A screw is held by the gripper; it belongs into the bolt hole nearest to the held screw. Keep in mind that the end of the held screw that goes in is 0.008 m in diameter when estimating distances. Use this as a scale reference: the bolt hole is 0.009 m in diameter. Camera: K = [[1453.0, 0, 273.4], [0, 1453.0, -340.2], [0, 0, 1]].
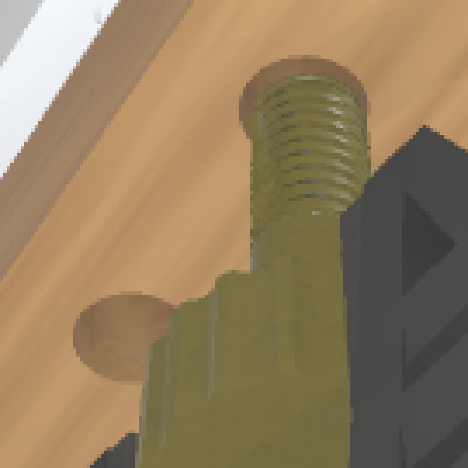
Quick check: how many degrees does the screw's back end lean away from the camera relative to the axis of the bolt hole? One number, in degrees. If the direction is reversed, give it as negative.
0
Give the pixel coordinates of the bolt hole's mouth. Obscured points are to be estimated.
[303, 110]
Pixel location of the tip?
[308, 117]
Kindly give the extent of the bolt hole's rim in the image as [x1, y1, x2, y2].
[238, 56, 368, 161]
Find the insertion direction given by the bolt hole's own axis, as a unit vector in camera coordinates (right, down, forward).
[-0.01, -0.38, 0.93]
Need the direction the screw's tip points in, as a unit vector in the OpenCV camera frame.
[0.00, -0.38, 0.93]
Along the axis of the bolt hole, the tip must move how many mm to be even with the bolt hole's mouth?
0 mm
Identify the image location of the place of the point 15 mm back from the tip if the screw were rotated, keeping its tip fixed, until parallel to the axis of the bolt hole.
[315, 288]
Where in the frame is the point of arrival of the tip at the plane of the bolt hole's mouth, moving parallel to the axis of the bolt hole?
[308, 112]
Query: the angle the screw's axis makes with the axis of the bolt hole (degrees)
0
